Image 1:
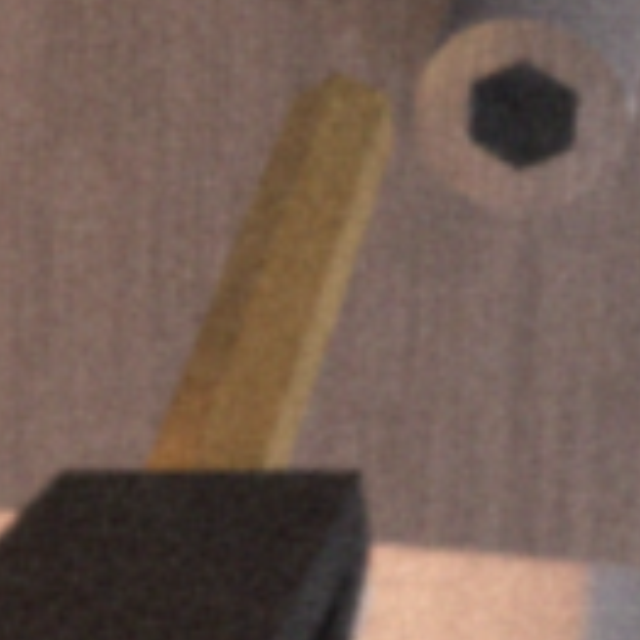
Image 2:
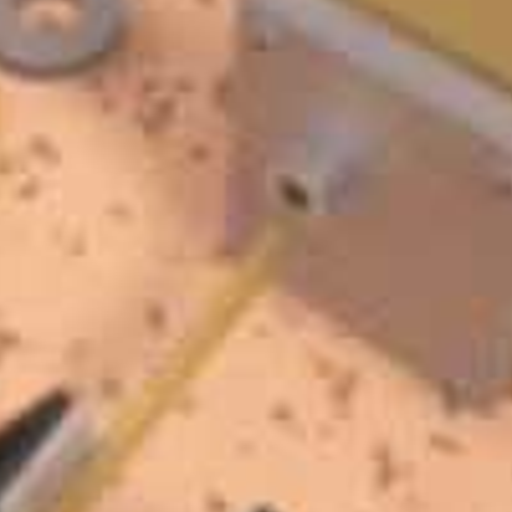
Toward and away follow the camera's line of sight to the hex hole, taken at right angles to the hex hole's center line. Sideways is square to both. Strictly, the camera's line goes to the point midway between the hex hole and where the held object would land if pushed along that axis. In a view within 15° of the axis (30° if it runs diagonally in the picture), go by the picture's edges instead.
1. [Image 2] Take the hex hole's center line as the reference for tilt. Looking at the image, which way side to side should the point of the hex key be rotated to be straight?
Right
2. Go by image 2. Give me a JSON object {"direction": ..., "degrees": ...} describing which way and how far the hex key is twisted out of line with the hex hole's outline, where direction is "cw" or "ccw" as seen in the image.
{"direction": "ccw", "degrees": 6}
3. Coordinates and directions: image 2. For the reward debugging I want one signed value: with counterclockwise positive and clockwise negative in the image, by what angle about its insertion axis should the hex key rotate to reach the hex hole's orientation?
-6°
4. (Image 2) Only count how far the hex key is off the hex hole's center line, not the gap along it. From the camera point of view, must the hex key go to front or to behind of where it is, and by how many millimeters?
To front, 7 mm
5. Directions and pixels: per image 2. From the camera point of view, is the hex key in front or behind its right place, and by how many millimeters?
Behind, 7 mm
